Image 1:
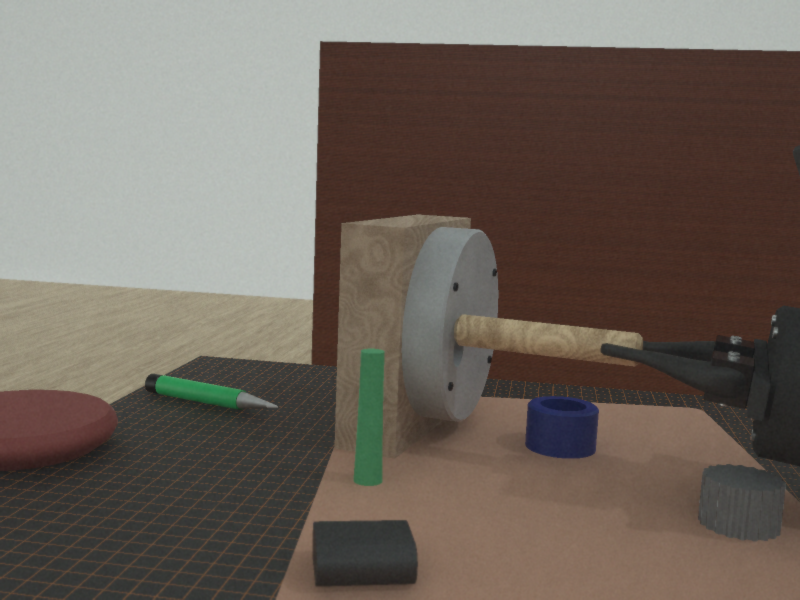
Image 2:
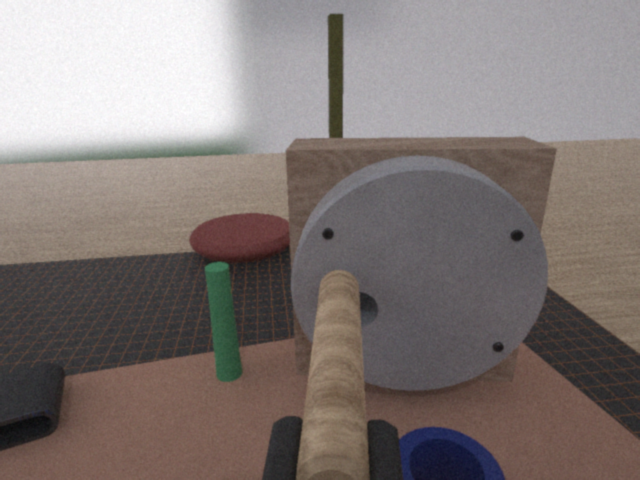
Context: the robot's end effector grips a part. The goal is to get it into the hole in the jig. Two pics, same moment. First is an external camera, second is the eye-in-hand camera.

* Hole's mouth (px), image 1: [458, 350]
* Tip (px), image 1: [457, 329]
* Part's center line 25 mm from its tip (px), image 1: [507, 335]
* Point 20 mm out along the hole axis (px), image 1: [497, 354]
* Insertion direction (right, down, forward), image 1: [-0.93, -0.09, 0.36]
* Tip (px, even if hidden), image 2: [339, 285]
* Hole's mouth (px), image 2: [357, 309]
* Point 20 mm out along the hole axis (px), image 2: [358, 338]
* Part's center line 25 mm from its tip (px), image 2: [338, 319]
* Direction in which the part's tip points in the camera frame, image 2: [0.06, -0.37, 0.93]
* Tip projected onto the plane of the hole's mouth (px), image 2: [339, 283]
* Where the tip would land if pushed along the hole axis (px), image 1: [455, 329]

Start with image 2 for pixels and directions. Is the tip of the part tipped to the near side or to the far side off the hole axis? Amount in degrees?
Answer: 0°

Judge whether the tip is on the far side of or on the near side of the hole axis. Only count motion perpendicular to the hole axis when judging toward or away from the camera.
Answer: Near side

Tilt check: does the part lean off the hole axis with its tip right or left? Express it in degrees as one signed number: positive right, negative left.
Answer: -1

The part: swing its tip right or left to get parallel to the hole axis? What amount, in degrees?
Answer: 1° right

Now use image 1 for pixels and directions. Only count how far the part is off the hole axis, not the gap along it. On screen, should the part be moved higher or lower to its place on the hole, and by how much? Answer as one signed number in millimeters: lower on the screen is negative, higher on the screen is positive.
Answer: -10.1 mm

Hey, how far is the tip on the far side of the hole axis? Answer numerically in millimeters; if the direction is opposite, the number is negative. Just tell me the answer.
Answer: -9.7

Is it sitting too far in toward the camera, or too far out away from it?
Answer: Too far in toward the camera

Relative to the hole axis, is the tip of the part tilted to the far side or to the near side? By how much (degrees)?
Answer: 1° to the near side

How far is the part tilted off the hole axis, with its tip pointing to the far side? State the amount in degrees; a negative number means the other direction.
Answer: -1
